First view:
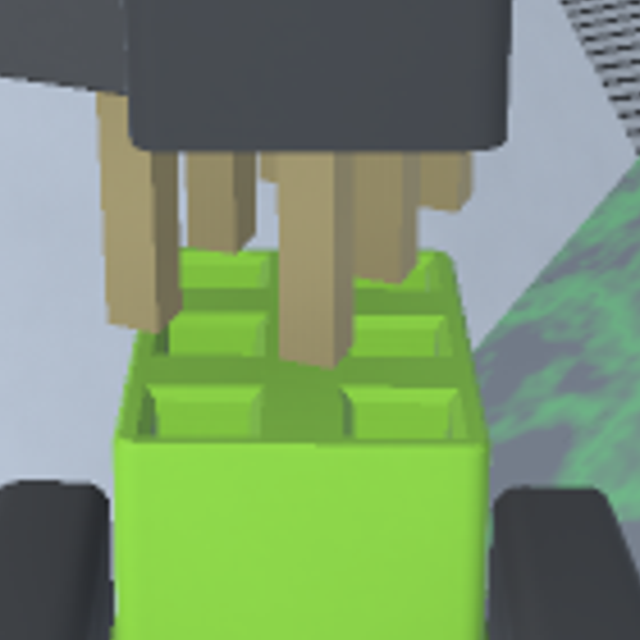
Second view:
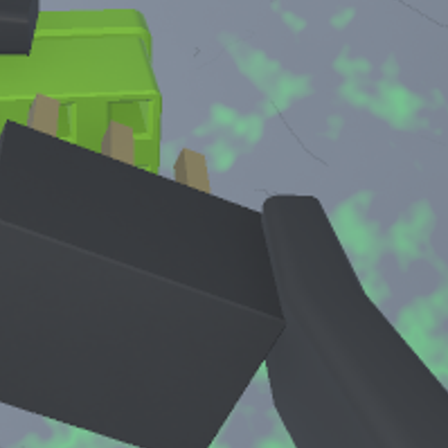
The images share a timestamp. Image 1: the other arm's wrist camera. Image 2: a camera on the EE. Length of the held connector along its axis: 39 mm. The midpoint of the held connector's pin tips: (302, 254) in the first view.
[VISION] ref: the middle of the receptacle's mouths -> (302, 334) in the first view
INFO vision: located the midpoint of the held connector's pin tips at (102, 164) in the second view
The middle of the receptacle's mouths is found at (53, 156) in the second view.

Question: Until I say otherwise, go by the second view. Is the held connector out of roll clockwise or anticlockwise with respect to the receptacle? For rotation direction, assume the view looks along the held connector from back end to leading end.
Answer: clockwise

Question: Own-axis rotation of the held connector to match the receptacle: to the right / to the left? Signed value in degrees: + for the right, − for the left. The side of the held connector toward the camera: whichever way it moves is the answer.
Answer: -22

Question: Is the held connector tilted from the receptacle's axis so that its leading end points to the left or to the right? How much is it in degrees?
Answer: 6° right

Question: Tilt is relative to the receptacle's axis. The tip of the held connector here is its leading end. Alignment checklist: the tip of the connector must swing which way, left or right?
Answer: left

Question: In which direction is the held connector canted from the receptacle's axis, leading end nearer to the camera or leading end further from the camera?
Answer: further

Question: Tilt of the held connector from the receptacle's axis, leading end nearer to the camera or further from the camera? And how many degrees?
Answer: 2° further

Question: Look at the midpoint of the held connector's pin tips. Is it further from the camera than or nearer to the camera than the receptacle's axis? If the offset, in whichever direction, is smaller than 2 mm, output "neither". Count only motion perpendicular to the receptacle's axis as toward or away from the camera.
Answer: neither

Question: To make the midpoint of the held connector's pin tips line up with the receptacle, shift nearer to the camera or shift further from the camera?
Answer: nearer

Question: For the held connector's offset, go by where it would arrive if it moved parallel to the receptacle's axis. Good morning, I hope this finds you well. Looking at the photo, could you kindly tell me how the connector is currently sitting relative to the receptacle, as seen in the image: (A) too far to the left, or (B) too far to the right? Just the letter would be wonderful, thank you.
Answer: B

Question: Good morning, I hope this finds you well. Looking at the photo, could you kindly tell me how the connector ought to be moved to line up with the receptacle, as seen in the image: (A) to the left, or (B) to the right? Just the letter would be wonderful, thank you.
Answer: A

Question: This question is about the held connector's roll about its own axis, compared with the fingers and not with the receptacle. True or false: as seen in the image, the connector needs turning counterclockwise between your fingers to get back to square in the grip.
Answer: True

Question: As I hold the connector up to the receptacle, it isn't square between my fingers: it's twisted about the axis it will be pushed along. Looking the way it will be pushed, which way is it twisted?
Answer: Clockwise
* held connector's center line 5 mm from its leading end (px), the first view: (301, 188)
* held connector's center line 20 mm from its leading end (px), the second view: (100, 246)
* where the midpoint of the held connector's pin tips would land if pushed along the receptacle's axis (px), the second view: (100, 154)
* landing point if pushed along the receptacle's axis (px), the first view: (301, 293)

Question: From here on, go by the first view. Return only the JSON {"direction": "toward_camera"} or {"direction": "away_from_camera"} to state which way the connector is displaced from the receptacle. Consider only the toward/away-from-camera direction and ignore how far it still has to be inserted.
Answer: {"direction": "away_from_camera"}

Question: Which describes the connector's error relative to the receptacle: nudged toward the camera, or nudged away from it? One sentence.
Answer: It's nudged away from the camera.
